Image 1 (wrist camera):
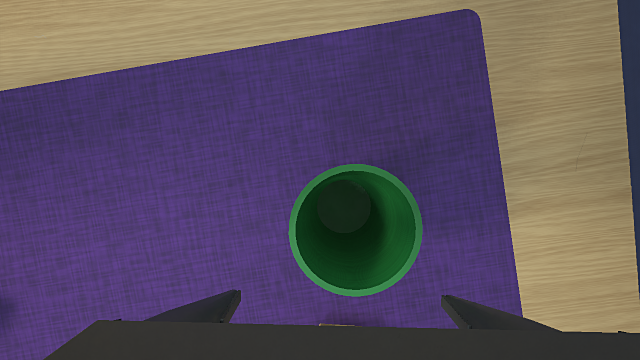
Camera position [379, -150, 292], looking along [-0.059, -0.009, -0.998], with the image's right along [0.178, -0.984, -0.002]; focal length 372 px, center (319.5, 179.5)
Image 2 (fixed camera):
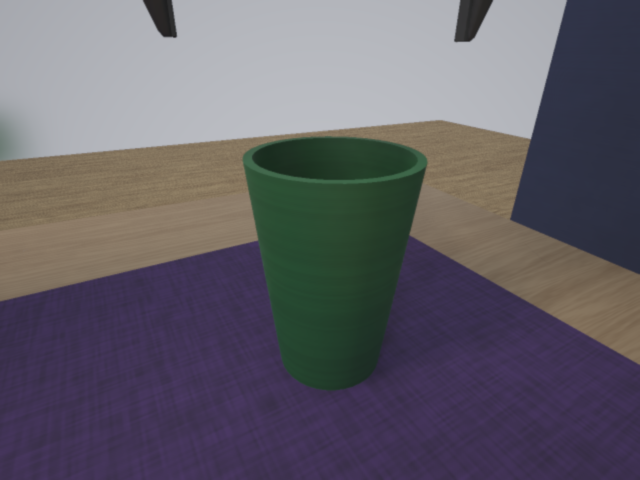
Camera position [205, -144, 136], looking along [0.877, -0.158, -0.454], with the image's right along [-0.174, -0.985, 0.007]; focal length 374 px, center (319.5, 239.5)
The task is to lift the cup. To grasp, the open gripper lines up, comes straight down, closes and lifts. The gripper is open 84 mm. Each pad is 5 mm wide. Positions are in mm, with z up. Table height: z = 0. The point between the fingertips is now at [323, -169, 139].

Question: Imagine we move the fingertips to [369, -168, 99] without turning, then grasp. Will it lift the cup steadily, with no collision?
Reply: No

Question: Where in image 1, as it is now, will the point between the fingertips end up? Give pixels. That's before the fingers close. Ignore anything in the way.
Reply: [350, 183]

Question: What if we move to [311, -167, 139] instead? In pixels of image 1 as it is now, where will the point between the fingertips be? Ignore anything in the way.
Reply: [329, 322]

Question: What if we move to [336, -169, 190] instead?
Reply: [359, 320]

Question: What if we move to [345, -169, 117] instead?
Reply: [347, 234]

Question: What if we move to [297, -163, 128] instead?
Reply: [315, 340]

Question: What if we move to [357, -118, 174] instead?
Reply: [208, 207]

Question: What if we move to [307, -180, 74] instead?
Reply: [347, 284]

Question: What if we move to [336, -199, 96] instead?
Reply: [396, 252]
